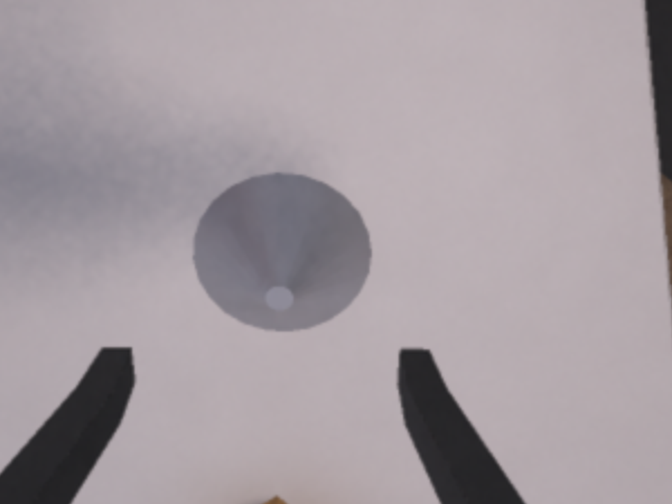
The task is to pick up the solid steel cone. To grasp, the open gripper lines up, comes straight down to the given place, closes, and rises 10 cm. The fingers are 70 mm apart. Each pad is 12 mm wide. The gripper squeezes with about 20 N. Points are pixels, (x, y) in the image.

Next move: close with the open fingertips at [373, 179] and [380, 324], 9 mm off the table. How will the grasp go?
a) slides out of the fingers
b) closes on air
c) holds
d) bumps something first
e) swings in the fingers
b
